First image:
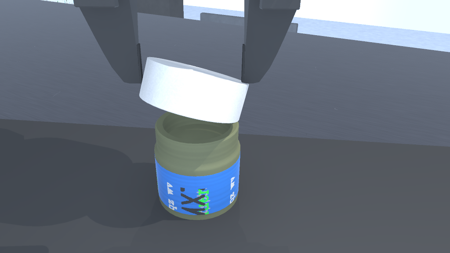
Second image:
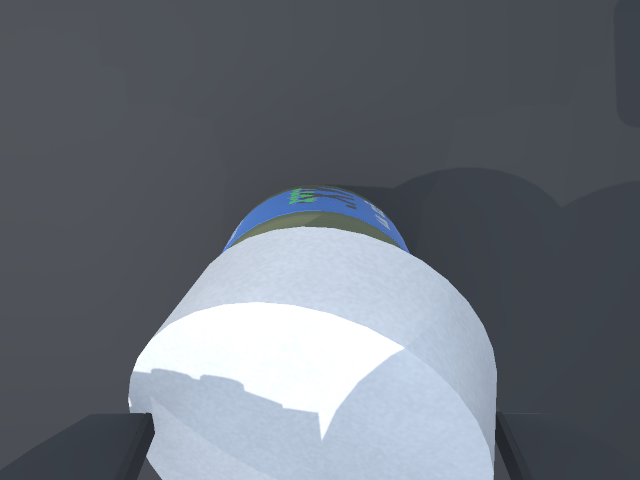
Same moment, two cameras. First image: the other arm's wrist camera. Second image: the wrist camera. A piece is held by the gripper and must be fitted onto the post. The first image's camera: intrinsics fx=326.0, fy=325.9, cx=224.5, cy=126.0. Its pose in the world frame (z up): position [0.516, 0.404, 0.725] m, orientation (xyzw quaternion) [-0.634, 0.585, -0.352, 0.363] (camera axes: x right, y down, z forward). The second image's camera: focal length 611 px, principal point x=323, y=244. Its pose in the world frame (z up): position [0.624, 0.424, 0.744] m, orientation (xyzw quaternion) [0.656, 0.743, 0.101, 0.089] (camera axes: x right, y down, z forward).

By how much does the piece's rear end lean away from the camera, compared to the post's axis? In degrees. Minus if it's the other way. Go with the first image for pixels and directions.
15

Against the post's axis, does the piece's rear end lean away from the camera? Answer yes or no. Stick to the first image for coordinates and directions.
yes
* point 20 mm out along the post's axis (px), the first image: x=196, y=89
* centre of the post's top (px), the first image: x=197, y=122
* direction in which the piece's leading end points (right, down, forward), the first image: [-0.26, 0.94, 0.21]
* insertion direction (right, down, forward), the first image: [-0.02, 0.87, 0.49]
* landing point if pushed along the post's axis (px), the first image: x=190, y=126

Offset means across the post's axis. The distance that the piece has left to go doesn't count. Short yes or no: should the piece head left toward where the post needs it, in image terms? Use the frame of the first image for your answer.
No

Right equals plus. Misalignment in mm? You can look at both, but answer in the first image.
-3.6 mm
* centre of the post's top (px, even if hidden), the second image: x=313, y=360
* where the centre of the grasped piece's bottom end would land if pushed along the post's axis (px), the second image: x=331, y=335

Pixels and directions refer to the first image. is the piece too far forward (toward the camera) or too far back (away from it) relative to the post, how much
too far forward, 4.9 mm

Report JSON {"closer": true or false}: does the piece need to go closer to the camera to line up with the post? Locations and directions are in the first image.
{"closer": false}
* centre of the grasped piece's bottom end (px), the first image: x=190, y=106
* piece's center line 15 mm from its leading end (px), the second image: x=308, y=431
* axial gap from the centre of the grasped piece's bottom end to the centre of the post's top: 12.1 mm

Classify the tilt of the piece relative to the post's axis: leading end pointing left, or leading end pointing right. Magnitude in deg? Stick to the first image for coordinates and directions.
left, 15°
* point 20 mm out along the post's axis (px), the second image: x=311, y=416
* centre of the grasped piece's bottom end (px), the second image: x=332, y=364

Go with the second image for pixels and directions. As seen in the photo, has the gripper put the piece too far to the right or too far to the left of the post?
It has put it too far to the right.

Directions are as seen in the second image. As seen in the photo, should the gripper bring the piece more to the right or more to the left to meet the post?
It should bring it more to the left.
